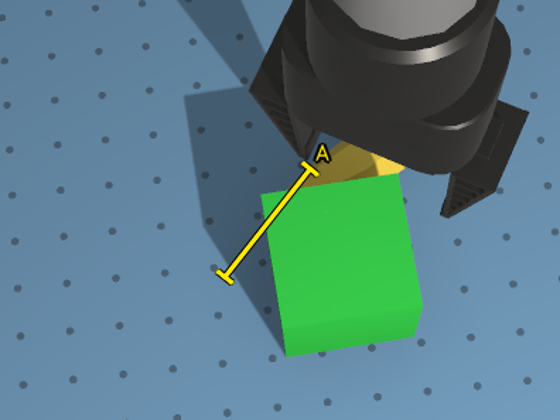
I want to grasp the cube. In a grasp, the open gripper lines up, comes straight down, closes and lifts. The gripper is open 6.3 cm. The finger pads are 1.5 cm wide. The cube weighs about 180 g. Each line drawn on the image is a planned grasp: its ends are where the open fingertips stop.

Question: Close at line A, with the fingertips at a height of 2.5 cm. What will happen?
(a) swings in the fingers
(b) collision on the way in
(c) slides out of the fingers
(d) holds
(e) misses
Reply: c
